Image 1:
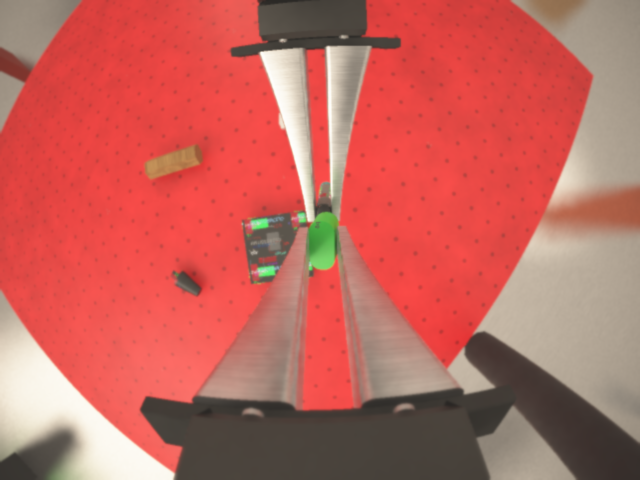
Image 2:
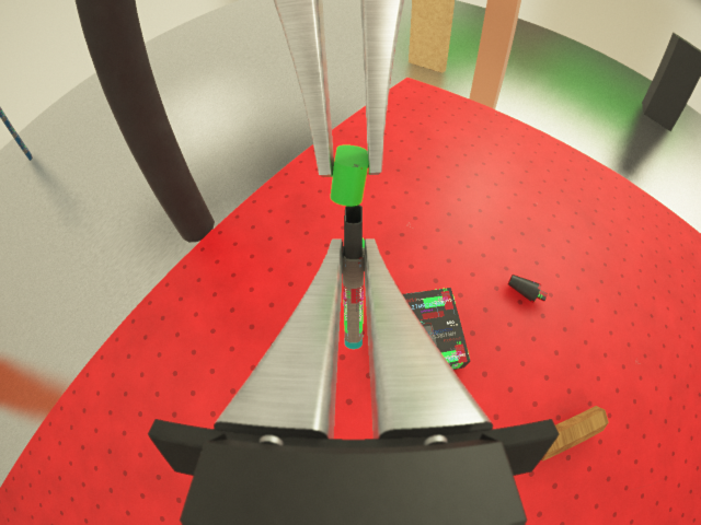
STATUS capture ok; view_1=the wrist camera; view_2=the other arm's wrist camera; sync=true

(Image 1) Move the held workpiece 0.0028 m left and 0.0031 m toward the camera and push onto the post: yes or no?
No. That move goes the wrong way. Swing the held workpiece's back end 8° right and 3° away from the camera, pivoting on its leading end. Move the held workpiece 0.0028 m left and 0.0031 m away from the camera. Then push it straight on.
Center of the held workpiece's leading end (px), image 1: (327, 234)
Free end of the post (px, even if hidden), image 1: (323, 231)
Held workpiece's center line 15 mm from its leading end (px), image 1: (322, 243)
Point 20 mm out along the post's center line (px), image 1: (321, 244)
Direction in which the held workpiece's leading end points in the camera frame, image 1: [0.18, -0.35, 0.92]
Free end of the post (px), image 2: (353, 213)
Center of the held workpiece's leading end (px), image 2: (346, 191)
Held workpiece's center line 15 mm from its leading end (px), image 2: (351, 162)
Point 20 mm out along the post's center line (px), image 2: (353, 175)
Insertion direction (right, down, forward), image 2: [0.00, 0.83, 0.56]
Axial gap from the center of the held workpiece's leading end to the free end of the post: 0.0129 m
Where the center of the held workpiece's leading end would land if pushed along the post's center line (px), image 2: (347, 216)
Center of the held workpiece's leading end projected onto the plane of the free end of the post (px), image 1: (327, 227)
